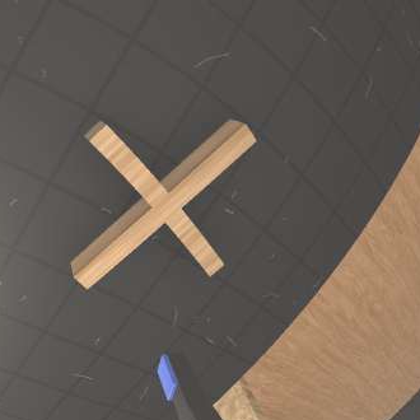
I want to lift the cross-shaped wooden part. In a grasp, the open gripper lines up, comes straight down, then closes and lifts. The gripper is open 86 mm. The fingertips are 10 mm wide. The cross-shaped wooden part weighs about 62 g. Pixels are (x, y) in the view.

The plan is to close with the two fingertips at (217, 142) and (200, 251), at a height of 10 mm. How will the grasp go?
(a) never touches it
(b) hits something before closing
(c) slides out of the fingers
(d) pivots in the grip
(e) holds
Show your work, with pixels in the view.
Way in: a finger hits the cross-shaped wooden part at (211, 260).
Answer: b
